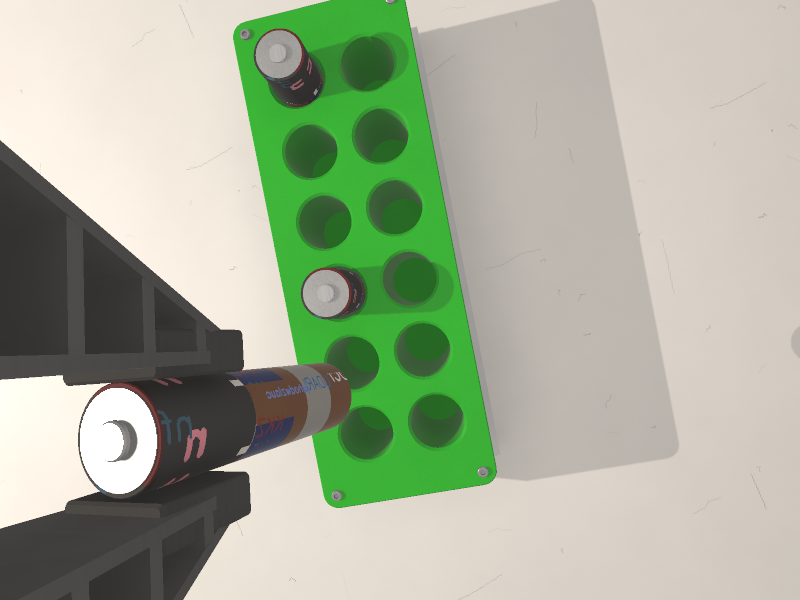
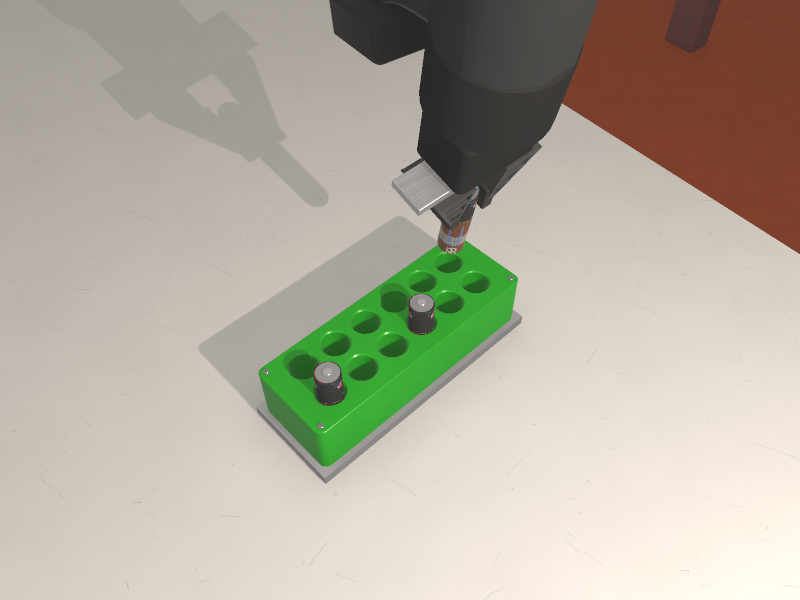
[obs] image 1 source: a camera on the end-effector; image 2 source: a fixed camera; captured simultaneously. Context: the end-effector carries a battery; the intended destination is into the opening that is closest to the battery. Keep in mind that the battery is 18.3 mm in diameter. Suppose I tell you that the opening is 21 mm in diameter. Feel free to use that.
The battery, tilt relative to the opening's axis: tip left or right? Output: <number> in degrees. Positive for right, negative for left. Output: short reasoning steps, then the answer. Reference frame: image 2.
Tip at (450, 242)
10 mm back along its center line: (452, 234)
If it were straight, that would be at (451, 231)
The difference has a component of 1.5 px right
At about 1.51 px/mm, that's 1.5 / 1.51 = 1.0 mm
Its tail end leans asin(1.0 / 10) = 6° that way, so its tip points left
So: -6
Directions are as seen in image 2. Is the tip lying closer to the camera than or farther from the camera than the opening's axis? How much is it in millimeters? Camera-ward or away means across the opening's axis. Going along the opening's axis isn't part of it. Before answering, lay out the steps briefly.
Image 2: tip at (450, 242), opening at (448, 301)
Image 1: tip at (322, 395), opening at (352, 363)
Let g be the gap along the axis, d the offset away from image 2's camera, and s the offset to the right in image 2
s ≈ -1.4 mm
In image 2 it looks 40.1 mm out along the axis: 0.65 g + 0.76 d = 40.1
In image 1 it looks 1.5 mm across the axis (down is positive): 0.98 d + 0.21 s = 1.5
Solving: g = 59.6 mm, d = 1.8 mm
So: farther, 1.8 mm
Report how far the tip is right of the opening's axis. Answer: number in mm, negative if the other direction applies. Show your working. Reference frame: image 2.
Tip at (450, 242), opening at (448, 301)
Gap along the axis ≈ 59.6 mm
Pushed straight in, it lands at (447, 299)
Its miss has a component of 1.9 px left
Scale that way ≈ 1.36 px/mm
Offset = 1.9 / 1.36 = 1.4 mm
So: -1.4
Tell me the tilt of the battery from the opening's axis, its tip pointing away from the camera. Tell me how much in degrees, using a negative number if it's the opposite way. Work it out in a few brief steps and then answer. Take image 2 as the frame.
Tip at (450, 242)
10 mm back along its center line: (452, 234)
If it were straight, that would be at (451, 231)
The difference has a component of 2.9 px closer to the camera
At about 1.05 px/mm, that's 2.9 / 1.05 = 2.8 mm
Its tail end leans asin(2.8 / 10) = 16° that way, so its tip points farther from the camera
So: 16
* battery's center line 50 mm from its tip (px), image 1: (187, 425)
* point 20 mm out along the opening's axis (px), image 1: (342, 371)
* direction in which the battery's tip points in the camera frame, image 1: [0.36, 0.07, 0.93]
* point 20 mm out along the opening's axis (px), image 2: (450, 283)
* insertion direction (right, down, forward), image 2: [0.01, 0.65, 0.76]
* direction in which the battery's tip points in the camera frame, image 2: [-0.06, 0.41, 0.91]
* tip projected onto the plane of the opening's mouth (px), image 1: (358, 363)
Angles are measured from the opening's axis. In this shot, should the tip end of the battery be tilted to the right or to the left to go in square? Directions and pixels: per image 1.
It should be tilted to the left.
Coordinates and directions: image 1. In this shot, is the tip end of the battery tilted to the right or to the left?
It's tilted to the right.
